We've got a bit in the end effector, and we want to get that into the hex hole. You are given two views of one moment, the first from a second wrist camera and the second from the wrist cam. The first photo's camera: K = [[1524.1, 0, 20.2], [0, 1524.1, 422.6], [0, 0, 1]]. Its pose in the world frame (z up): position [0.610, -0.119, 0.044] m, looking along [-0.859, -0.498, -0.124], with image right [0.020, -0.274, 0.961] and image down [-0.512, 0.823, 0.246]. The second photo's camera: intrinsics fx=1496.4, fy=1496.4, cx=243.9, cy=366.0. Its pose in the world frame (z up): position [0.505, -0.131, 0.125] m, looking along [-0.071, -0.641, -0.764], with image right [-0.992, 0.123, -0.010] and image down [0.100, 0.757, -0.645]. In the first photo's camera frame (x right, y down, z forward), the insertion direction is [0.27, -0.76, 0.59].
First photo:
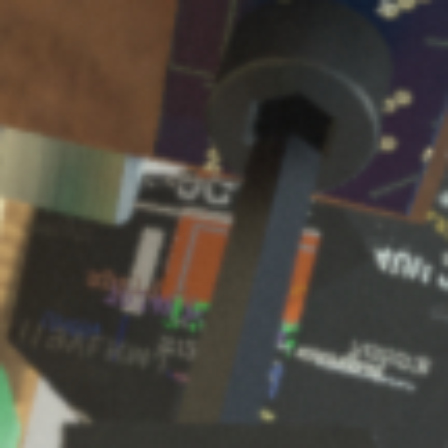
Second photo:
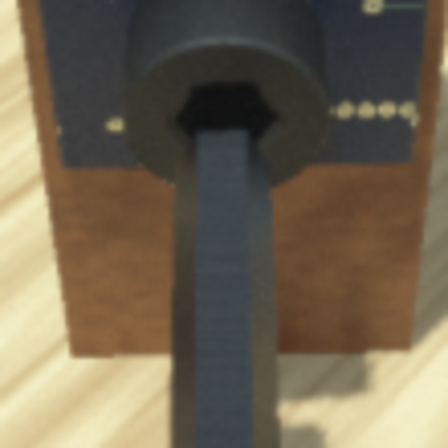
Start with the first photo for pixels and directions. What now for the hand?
It's lined up and straight, so guide it straight in.
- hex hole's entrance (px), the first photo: (289, 131)
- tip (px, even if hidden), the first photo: (284, 158)
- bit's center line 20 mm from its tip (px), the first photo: (247, 306)
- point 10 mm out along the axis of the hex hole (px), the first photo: (272, 198)
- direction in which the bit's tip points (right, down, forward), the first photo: [0.27, -0.76, 0.59]
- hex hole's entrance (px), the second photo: (225, 124)
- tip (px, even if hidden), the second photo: (222, 159)
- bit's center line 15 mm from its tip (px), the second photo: (223, 295)
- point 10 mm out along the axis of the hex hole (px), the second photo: (226, 208)
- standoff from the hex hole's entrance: 4.4 mm
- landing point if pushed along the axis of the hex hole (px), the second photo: (222, 123)
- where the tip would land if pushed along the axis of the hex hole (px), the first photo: (291, 129)
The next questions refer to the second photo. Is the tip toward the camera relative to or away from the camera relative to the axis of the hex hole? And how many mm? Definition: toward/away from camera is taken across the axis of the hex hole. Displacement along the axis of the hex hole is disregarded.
0.1 mm toward
